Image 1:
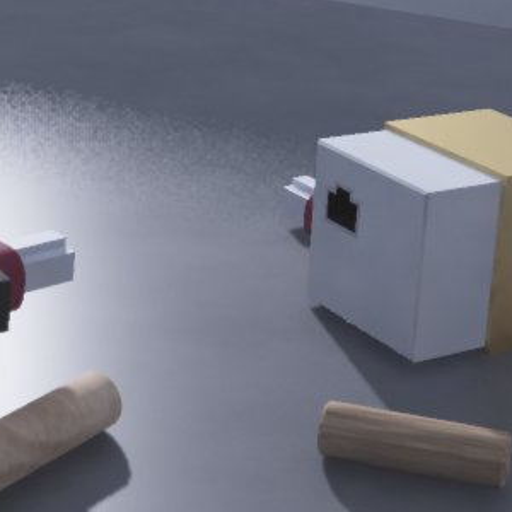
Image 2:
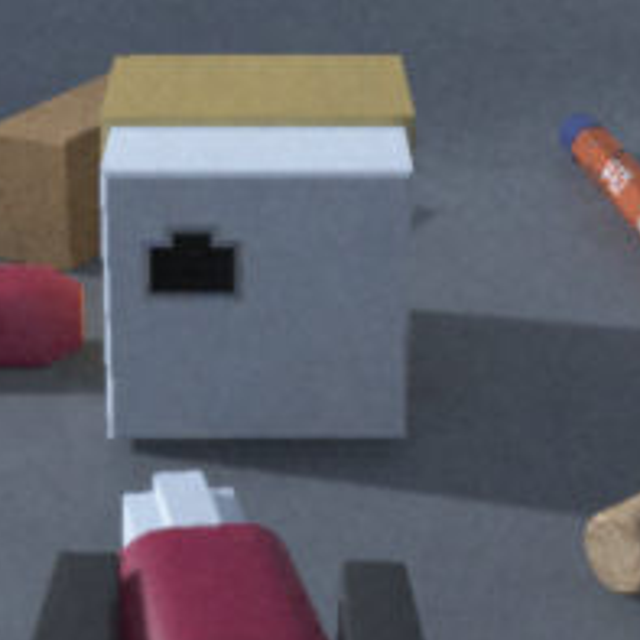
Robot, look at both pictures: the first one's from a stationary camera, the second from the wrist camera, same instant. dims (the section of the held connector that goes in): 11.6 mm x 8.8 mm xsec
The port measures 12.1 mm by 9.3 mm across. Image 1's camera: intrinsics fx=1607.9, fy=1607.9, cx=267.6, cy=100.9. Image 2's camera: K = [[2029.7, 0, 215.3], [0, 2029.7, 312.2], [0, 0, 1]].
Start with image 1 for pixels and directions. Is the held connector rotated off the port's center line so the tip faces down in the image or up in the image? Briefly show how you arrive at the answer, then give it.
Tip at (58, 257)
10 mm back along its center line: (20, 266)
If it were straight, that would be at (15, 263)
The difference has a component of 3.4 px down in the image
At about 4.75 px/mm, that's 3.4 / 4.75 = 0.7 mm
Its back end leans asin(0.7 / 10) = 4° that way, so its tip points up in the image
So: up
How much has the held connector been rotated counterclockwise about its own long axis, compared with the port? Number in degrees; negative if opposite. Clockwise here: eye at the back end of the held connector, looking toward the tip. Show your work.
Across its tip, its midline runs from (57, 275) to (59, 237)
Matched to the port, that would run from (57, 276) to (59, 237)
So it's rolled about 2° clockwise
So: -2
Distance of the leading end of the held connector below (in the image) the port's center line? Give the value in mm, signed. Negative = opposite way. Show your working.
Tip at (58, 257), port at (341, 211)
Gap along the axis ≈ 75.6 mm
Pushed straight in, it lands at (343, 211)
Its miss has a component of 0.4 px up in the image
Scale that way ≈ 4.17 px/mm
Offset = 0.4 / 4.17 = 0.1 mm
So: -0.1
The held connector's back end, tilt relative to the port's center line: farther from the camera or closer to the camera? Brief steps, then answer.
If it were straight, the held connector would be seen about 66° from end-on
It's seen about 55° from end-on
Its back end leans 66 - 55 = 11° closer to the camera, so its tip points farther from the camera
So: closer
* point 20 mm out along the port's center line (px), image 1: (272, 222)
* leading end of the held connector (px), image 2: (176, 517)
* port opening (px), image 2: (192, 270)
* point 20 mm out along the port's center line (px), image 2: (187, 324)
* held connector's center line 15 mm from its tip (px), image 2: (200, 585)
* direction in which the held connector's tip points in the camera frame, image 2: [-0.18, -0.36, 0.92]
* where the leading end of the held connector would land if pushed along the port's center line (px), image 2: (197, 267)
